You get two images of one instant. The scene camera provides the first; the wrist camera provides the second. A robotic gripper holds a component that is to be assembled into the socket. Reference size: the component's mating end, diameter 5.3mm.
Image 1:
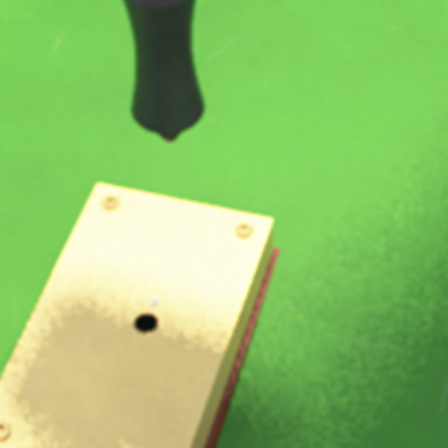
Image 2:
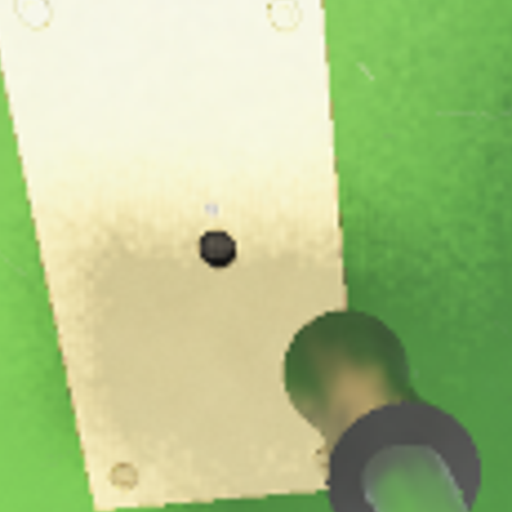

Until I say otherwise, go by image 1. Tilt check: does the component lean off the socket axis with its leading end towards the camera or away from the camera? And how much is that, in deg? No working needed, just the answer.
3° away
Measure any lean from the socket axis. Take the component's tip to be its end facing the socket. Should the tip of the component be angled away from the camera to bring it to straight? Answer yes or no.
no
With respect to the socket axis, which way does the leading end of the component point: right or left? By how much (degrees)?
1° left
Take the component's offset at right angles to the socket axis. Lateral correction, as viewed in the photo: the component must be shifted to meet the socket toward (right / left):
Left
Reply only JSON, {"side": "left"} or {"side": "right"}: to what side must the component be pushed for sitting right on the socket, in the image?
{"side": "left"}
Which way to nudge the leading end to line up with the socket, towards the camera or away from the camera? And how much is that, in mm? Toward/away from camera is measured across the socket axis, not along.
5.6 mm away
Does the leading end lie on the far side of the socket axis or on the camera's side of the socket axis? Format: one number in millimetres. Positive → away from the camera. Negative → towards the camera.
-5.6
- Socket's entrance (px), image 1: (146, 322)
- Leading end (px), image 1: (170, 137)
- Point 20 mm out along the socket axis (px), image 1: (139, 266)
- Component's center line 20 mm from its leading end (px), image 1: (164, 59)
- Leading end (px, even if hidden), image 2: (335, 353)
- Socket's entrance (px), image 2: (217, 248)
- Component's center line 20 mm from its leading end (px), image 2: (367, 410)
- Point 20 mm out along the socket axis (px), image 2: (222, 272)
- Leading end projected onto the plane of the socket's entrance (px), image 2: (286, 257)
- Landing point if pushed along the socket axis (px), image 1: (188, 338)
